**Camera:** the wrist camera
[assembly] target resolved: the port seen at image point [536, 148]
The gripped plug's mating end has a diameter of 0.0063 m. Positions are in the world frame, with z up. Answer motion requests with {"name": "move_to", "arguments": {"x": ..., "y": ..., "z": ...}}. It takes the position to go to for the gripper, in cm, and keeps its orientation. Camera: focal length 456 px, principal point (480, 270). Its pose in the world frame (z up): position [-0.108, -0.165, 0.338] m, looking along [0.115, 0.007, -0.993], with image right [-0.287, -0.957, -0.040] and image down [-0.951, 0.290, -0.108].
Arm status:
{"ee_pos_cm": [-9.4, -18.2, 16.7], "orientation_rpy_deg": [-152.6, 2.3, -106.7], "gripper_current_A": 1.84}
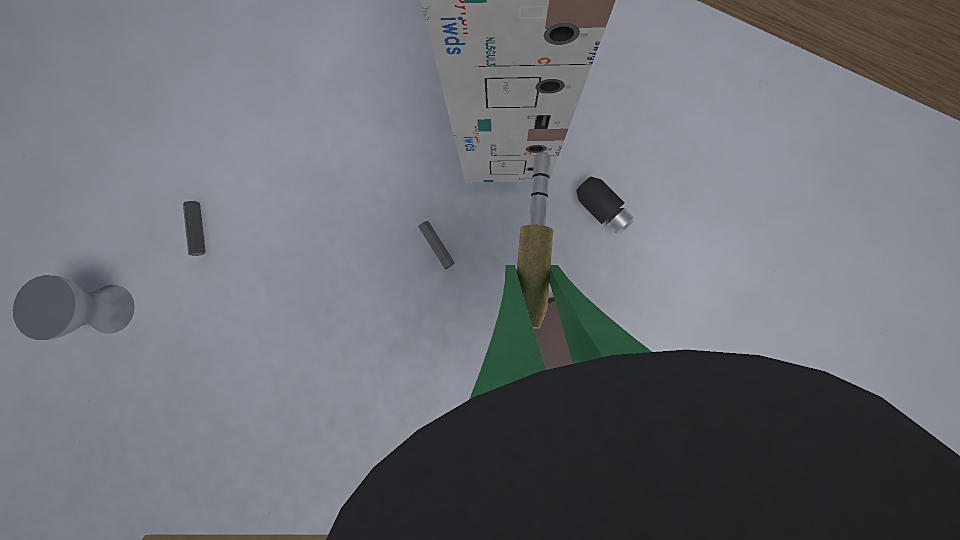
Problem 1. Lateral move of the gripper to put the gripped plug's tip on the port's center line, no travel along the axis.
{"name": "move_to", "arguments": {"x": -9.4, "y": -18.2, "z": 13.4}}
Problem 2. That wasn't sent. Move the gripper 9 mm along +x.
{"name": "move_to", "arguments": {"x": -8.5, "y": -18.2, "z": 16.7}}
